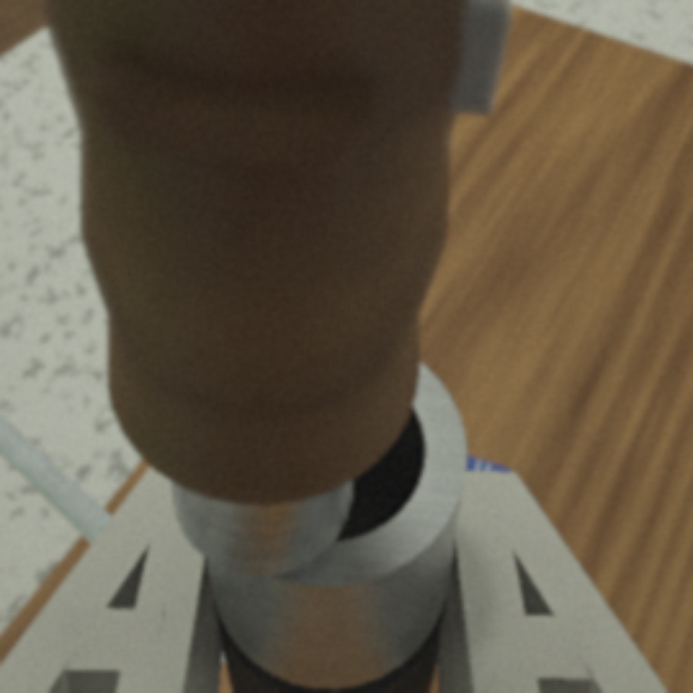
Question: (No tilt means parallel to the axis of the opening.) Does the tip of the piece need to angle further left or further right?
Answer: Further right

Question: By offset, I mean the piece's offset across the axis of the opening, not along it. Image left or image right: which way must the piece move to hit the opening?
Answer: Image right

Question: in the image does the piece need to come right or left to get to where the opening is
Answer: right

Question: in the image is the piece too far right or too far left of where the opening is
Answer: too far left

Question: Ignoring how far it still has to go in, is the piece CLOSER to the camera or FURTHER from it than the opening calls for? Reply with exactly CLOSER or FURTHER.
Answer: CLOSER
